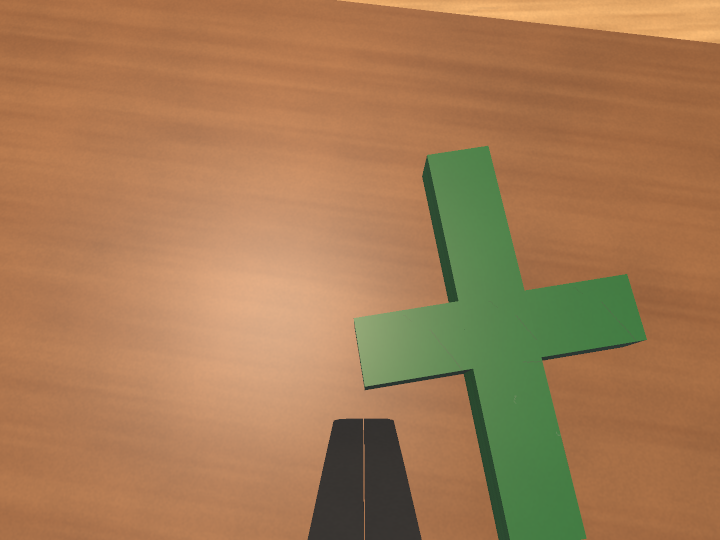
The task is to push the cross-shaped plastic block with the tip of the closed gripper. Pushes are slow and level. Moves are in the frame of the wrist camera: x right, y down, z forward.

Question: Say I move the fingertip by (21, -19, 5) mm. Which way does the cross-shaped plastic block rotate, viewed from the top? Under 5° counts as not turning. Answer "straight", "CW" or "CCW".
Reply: CW
